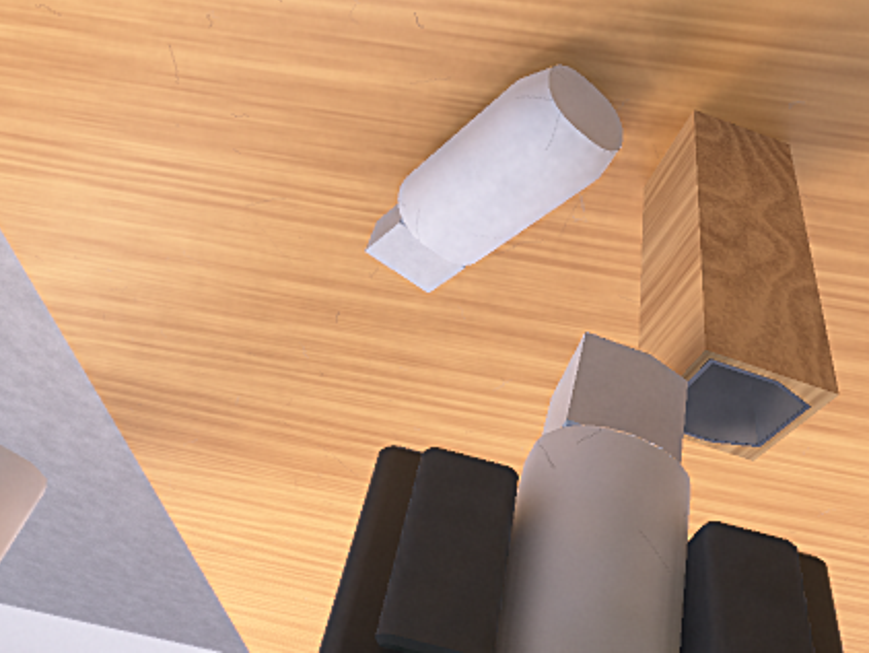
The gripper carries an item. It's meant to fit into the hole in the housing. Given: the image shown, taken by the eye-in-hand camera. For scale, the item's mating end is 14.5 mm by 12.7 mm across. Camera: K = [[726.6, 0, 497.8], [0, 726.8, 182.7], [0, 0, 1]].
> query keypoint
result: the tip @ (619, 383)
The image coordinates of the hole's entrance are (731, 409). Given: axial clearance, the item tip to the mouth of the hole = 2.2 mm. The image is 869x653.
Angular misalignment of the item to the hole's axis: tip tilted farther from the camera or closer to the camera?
Farther
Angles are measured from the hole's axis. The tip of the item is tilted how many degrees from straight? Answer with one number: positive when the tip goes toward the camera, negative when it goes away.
-2°
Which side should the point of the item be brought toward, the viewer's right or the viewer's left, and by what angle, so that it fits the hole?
The viewer's left, 5°
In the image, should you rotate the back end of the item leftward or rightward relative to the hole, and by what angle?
Rightward, 5°
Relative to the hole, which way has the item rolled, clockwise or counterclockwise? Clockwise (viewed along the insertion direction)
Counterclockwise
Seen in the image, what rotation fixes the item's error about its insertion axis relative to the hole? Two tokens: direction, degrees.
clockwise 5
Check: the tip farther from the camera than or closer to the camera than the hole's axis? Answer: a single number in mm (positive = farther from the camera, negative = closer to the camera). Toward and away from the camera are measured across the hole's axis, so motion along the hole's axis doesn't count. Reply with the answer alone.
-7.9
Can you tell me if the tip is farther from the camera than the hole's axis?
No
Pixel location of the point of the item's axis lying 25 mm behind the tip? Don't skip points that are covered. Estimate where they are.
(581, 609)
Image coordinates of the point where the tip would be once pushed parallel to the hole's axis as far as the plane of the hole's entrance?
(620, 367)
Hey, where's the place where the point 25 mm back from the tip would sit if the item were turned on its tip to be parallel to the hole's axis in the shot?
(606, 618)
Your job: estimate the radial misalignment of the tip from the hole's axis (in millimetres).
15.2 mm
